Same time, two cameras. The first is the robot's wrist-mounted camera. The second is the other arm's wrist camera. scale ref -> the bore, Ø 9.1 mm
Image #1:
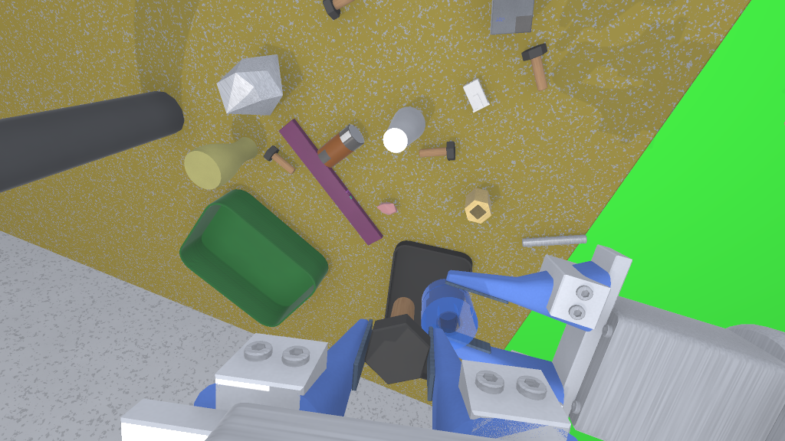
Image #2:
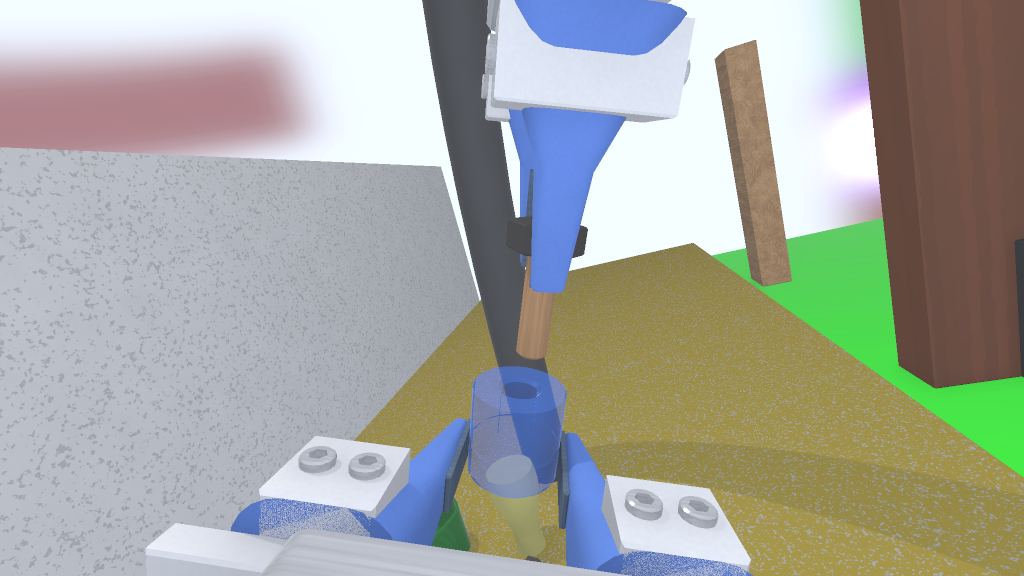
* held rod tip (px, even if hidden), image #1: (403,306)
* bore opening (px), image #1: (449,323)
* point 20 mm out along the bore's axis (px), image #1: (453,349)
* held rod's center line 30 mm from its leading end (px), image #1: (398,342)
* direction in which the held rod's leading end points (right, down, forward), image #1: [0.09, -0.14, 0.99]
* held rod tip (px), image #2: (531,354)
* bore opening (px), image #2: (519,387)
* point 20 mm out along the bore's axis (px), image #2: (527,311)
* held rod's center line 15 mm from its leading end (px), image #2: (537,304)
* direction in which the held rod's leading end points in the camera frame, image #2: [-0.11, 0.95, 0.28]
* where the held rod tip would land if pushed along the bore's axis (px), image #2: (531,355)
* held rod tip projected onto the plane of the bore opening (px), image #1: (403,306)
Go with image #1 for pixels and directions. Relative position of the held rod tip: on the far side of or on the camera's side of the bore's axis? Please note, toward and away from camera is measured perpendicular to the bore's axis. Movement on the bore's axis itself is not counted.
camera's side
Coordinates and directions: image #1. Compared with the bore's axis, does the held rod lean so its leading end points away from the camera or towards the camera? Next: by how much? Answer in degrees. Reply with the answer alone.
away, 1°
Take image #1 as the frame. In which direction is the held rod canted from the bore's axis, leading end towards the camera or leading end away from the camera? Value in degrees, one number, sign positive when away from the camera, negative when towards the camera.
1
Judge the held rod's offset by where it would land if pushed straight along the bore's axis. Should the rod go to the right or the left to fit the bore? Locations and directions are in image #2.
It should go to the left.
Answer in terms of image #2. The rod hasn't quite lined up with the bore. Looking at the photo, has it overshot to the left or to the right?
It has overshot to the right.
